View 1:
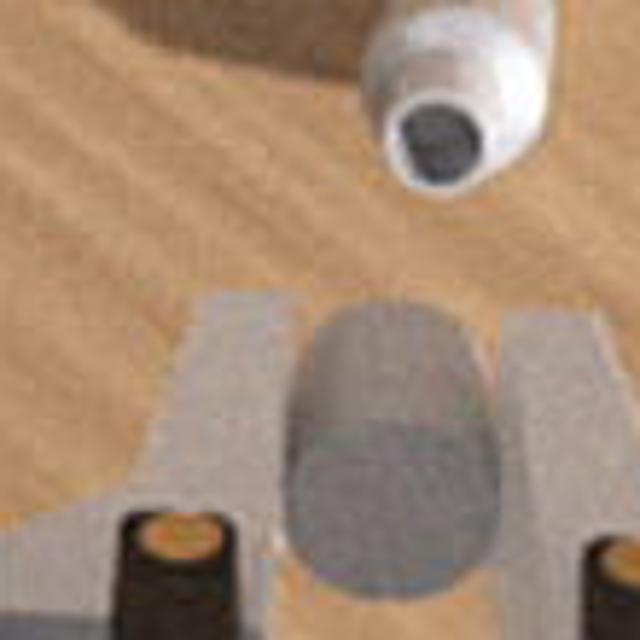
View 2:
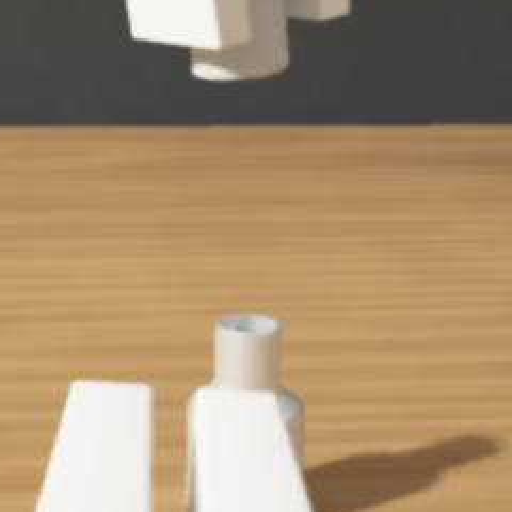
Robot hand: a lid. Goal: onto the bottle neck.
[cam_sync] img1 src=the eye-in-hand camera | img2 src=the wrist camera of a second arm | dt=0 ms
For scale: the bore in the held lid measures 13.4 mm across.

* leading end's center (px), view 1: (390, 382)
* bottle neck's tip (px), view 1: (437, 144)
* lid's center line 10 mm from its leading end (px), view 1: (390, 448)
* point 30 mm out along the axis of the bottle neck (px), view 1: (403, 270)
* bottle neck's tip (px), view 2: (249, 323)
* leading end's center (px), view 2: (240, 68)
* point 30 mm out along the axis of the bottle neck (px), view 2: (253, 156)
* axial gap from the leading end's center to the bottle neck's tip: 44.8 mm
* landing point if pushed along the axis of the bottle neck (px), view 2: (234, 321)
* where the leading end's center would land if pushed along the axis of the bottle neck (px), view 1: (443, 170)
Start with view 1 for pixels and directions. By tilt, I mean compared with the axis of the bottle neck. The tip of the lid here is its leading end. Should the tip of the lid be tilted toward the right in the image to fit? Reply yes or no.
yes
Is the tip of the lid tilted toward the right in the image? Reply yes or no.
no
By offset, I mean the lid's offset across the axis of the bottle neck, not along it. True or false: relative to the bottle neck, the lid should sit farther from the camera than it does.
False
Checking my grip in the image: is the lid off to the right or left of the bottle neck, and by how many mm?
Right, 1.3 mm
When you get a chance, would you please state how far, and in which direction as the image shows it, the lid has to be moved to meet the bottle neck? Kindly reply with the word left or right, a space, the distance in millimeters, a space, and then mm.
left 1.3 mm
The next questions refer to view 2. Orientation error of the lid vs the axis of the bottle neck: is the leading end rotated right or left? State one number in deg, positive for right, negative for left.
5
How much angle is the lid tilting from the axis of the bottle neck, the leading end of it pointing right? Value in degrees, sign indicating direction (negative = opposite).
5
